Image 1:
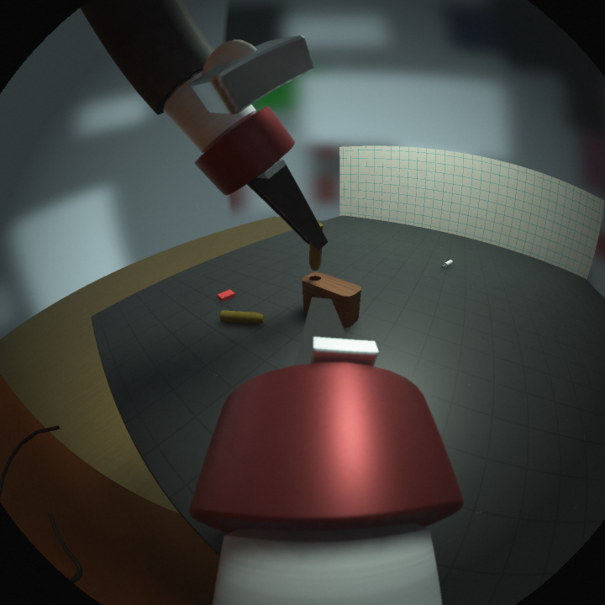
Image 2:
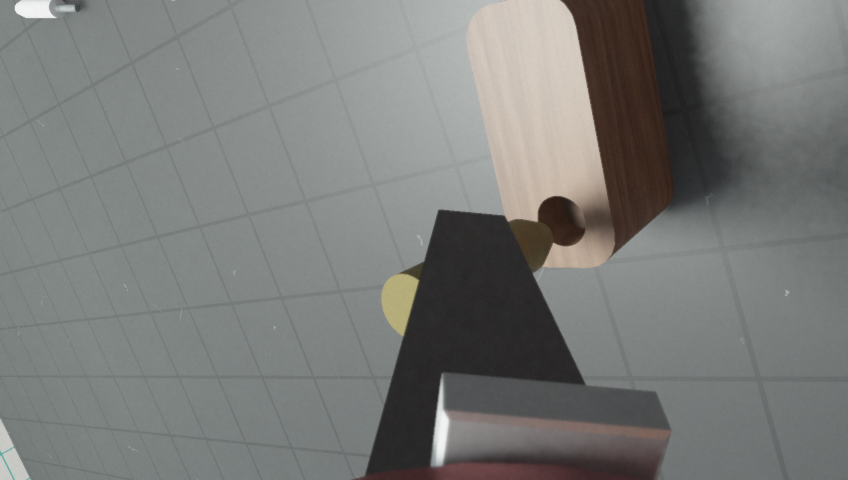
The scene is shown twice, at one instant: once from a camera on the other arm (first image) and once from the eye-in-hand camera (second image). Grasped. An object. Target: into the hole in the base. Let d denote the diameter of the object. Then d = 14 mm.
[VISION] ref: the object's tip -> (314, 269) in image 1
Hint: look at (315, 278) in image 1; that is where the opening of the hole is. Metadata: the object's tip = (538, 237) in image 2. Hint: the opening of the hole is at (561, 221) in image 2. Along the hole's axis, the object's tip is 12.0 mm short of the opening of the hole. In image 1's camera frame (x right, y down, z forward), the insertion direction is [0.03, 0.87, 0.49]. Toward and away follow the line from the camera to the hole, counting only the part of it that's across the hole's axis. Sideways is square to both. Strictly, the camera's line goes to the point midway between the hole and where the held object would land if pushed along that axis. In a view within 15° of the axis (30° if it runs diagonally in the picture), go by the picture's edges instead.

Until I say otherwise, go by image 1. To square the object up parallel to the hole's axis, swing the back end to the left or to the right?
left
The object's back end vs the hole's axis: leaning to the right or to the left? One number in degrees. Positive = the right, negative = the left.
3
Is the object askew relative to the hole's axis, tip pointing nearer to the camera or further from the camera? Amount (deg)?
further, 6 degrees
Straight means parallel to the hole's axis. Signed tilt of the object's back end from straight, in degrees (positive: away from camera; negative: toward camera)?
-6°
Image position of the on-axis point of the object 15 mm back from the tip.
(315, 257)
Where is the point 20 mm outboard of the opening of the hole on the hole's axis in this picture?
(314, 262)
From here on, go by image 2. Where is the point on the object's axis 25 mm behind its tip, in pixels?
(486, 265)
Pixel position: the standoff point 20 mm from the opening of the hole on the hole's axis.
(522, 249)
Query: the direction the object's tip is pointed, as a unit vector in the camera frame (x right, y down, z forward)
[0.60, -0.26, 0.76]
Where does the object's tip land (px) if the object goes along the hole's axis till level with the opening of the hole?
(561, 221)
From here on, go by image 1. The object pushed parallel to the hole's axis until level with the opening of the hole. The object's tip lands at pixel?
(315, 278)
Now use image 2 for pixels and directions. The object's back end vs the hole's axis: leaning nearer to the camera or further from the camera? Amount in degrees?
nearer, 5 degrees
